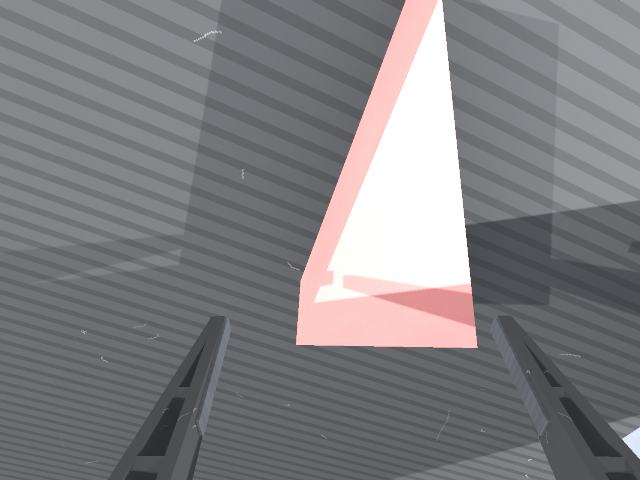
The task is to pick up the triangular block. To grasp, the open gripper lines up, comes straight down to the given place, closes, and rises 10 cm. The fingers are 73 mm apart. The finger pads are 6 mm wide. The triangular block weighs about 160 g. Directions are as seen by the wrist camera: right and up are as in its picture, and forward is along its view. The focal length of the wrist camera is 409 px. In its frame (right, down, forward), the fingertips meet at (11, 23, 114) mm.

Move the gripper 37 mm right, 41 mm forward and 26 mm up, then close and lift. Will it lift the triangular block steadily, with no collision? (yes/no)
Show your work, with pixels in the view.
Open fingertips: (350, 234) and (543, 233)
Their height above the table: 23 mm
Way in: a finger hits the triangular block at (351, 255).
Answer: no
